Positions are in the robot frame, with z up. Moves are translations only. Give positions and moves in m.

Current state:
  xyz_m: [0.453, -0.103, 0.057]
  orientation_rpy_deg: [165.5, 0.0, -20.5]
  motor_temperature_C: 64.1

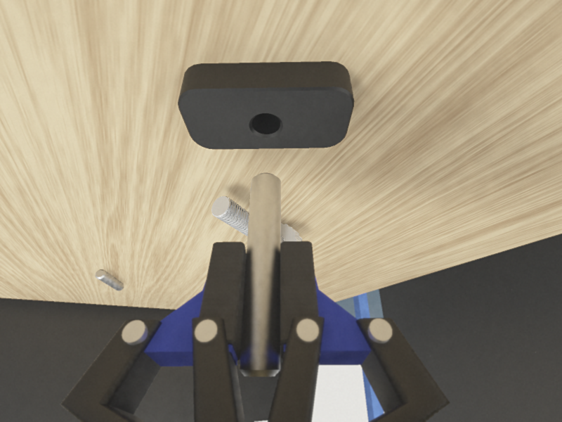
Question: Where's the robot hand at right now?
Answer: [0.453, -0.103, 0.057]
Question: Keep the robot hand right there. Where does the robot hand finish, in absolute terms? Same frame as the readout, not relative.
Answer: [0.453, -0.103, 0.057]
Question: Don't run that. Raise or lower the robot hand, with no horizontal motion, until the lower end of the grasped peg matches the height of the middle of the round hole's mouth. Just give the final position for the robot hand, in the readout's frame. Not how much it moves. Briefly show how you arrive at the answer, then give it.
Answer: Now at [0.453, -0.103, 0.057]
Move by [0.000, 0.000, -0.019]
x: 0.453 + 0.000 = 0.453
y: -0.103 + 0.000 = -0.103
z: 0.057 - 0.019 = 0.038
Answer: [0.453, -0.103, 0.038]
